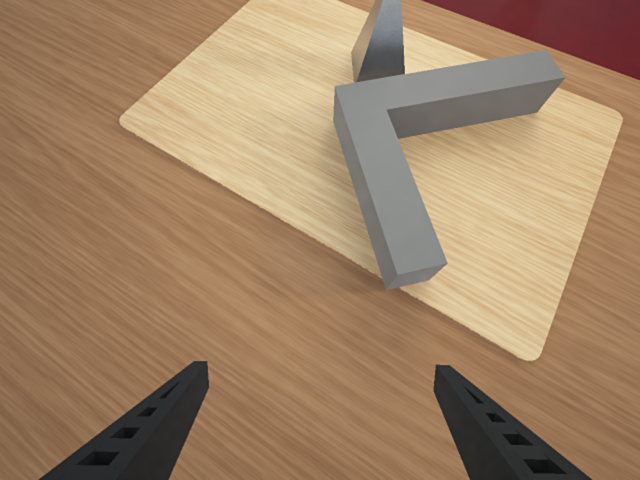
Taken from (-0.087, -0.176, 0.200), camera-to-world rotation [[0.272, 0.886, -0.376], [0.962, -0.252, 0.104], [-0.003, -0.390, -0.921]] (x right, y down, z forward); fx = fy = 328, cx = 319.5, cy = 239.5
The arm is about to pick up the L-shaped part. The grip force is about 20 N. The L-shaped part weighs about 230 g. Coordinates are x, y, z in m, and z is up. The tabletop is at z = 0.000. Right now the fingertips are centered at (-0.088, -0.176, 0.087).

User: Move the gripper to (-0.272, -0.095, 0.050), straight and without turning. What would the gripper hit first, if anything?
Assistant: Nothing
